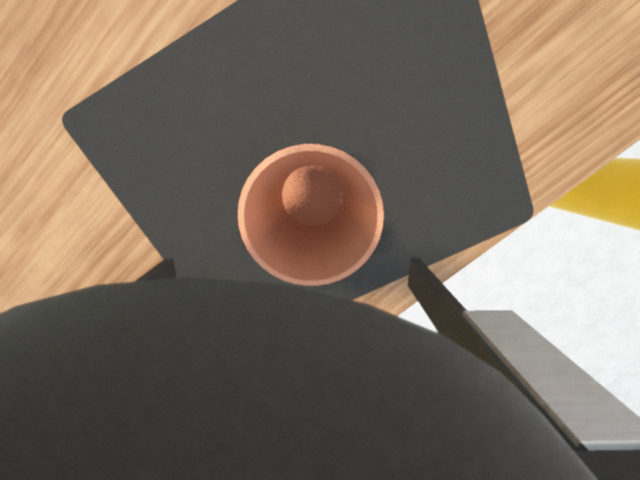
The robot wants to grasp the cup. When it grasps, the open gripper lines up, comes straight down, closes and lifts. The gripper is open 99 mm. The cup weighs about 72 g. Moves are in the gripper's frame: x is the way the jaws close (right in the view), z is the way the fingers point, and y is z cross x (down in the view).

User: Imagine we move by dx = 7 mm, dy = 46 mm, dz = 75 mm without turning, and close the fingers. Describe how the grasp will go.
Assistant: The fingers miss it, and close on air.

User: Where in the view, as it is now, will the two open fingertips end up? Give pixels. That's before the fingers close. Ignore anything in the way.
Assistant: (244, 285) and (379, 284)

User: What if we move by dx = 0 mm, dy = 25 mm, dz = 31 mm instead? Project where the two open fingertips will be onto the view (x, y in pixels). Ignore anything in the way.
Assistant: (210, 288) and (386, 287)

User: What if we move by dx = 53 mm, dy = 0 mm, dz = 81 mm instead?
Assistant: (307, 222) and (447, 222)
